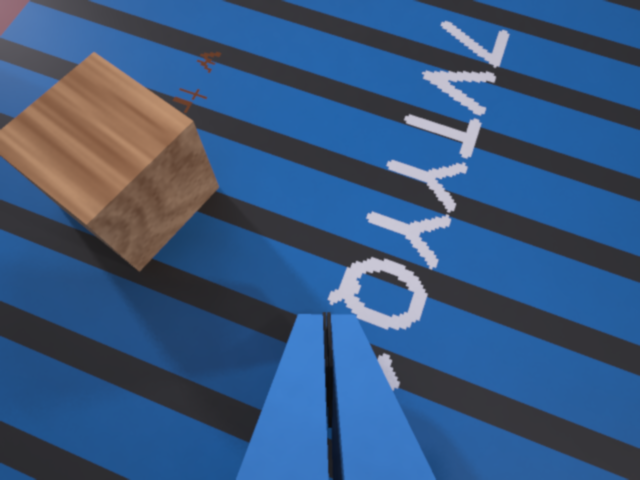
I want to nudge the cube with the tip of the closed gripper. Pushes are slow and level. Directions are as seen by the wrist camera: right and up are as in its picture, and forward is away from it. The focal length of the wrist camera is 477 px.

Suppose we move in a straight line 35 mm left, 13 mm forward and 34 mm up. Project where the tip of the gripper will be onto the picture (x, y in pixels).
[173, 176]

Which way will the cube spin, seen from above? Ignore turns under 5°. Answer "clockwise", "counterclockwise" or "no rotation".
counterclockwise

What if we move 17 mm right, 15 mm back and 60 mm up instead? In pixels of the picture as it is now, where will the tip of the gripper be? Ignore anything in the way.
[427, 5]
